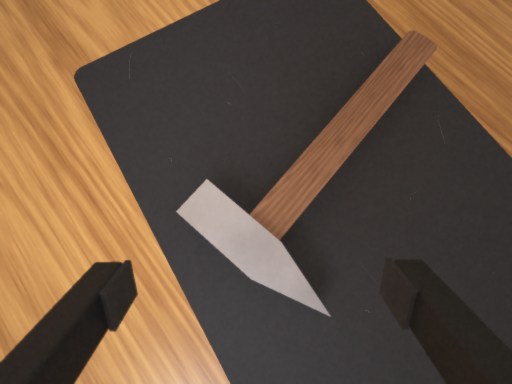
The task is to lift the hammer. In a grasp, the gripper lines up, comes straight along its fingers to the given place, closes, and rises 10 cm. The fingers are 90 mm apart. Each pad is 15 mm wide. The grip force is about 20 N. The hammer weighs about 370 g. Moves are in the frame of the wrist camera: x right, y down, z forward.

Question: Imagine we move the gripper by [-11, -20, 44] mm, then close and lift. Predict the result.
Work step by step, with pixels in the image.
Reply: Open fingertips: [152, 213] and [322, 211]
Their height above the table: 25 mm
Way in: clear.
The fingers overlap it by 4 mm from their tips.
They meet a corner or a slope.
That's too steep for friction to hold.
Answer: It slips out of the fingers as they lift.
